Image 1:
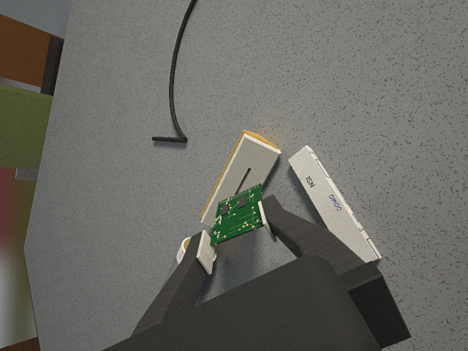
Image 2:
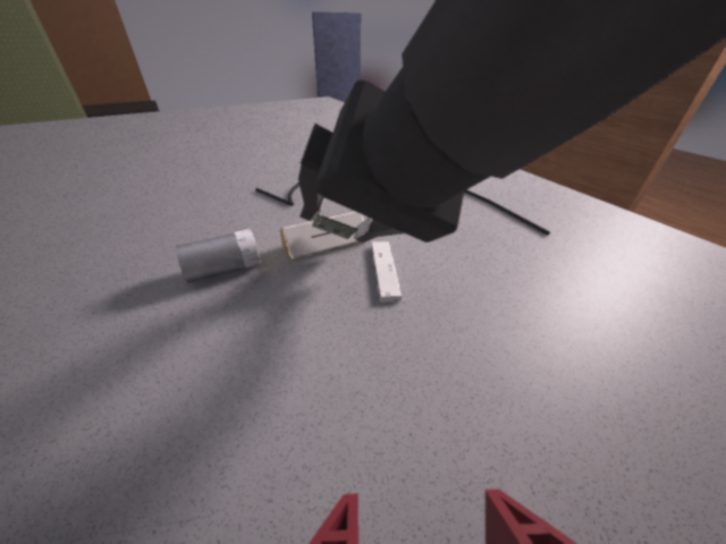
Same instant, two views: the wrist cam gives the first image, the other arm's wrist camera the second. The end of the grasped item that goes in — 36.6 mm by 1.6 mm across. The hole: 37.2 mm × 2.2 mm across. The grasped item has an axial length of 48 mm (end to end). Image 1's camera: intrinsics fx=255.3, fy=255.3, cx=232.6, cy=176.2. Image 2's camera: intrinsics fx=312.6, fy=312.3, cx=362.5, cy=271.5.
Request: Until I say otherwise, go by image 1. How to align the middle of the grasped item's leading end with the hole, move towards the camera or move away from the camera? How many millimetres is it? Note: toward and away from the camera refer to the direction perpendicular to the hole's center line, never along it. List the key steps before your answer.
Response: Image 1: leading end at (239, 193), hole at (239, 188)
Image 2: leading end at (330, 232), hole at (329, 232)
Let g be the gap along the axis, d the offset away from image 1's camera, and s the offset to the right in image 1
s ≈ 0.3 mm
In image 1 it looks 3.7 mm out along the axis: 0.4 g + 0.92 d = 3.7
In image 2 it looks 0.6 mm out along the axis: 0.34 g - 0.94 d - 0.05 s = 0.6
Solving: g = 5.9 mm, d = 1.5 mm
Final answer: Towards, 1.5 mm
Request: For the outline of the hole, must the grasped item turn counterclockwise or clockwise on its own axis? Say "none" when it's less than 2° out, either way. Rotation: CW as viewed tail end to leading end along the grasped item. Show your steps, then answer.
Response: Across its leading end, its midline runs from (219, 202) to (261, 183)
Matched to the hole, that would run from (229, 210) to (250, 174)
So it's rolled about 35° clockwise
Final answer: Counterclockwise
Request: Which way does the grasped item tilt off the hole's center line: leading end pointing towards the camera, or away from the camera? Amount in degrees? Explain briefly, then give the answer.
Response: If it were straight, the grasped item would be seen about 24° from end-on
It's seen about 32° from end-on
Its tail end leans 32 - 24 = 8° away from the camera, so its leading end points towards the camera
Final answer: Towards, 8°
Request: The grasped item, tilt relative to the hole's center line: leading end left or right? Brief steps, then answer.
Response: Leading end at (239, 193)
30 mm back along its center line: (237, 217)
If it were straight, that would be at (239, 212)
The difference has a component of 2.0 px left
At about 1.54 px/mm, that's 2.0 / 1.54 = 1.3 mm
Its tail end leans asin(1.3 / 30) = 2° that way, so its leading end points right
Final answer: Right
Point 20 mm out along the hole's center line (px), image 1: (239, 199)
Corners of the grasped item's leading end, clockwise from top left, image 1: (218, 201), (260, 182), (261, 184), (219, 203)
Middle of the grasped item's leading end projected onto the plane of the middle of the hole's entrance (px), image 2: (328, 233)
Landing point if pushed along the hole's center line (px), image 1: (239, 190)
